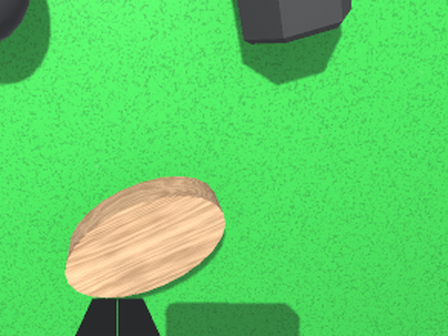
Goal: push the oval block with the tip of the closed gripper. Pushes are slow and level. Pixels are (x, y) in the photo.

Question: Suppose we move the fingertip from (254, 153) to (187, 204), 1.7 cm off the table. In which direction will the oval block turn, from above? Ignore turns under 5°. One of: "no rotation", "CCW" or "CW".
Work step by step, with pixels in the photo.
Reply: In the photo, it goes mostly left.
The center of mass is at (142, 237).
The push's line passes through the center of mass.
Pushing left, through the center of mass, slides it with almost no turn.
Answer: no rotation
